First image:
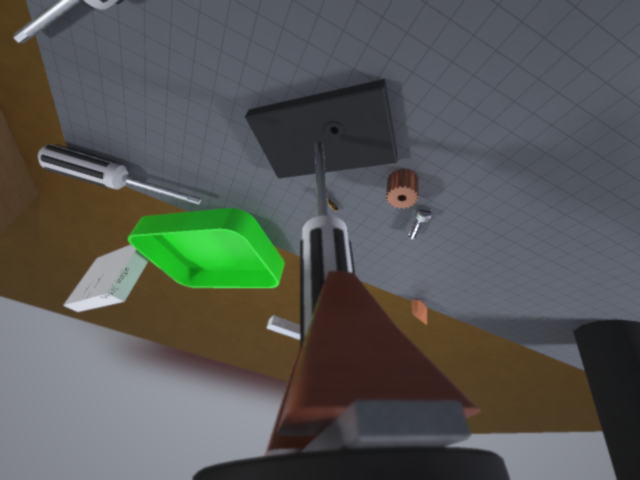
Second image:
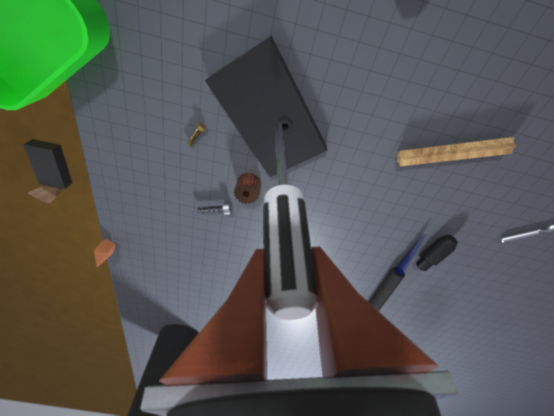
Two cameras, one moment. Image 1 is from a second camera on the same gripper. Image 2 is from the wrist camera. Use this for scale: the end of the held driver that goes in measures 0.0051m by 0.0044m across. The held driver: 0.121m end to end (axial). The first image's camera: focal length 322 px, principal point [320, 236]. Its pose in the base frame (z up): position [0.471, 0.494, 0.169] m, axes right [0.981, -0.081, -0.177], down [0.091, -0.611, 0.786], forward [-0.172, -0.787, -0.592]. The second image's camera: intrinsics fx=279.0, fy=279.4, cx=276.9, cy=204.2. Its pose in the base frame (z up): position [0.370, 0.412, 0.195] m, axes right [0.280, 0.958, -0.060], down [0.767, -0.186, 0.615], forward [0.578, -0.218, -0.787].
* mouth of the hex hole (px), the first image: [334, 130]
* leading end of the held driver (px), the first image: [318, 145]
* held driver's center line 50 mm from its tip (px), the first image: [323, 207]
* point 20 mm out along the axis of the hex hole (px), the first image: [328, 152]
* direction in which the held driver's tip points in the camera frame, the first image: [-0.04, -0.76, 0.65]
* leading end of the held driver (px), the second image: [278, 124]
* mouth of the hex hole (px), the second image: [285, 126]
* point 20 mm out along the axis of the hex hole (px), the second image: [283, 139]
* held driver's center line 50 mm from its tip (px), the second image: [282, 178]
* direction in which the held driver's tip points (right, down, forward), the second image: [-0.04, -0.76, 0.65]
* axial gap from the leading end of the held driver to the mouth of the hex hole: 11.0 mm
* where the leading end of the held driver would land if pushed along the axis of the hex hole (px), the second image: [279, 117]
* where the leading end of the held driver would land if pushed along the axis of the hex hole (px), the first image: [322, 133]
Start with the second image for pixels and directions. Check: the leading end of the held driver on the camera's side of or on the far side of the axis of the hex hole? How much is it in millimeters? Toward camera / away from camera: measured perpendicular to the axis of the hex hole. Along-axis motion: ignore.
camera's side, 5.9 mm
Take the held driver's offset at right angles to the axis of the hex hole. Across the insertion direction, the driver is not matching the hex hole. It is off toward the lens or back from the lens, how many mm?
Toward the lens, 5.9 mm.
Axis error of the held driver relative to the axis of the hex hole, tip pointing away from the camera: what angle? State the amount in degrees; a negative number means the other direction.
-11
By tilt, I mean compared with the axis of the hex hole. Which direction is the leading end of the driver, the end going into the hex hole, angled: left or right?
left
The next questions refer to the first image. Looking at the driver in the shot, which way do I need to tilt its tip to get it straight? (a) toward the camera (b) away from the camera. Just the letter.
a
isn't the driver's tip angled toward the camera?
no
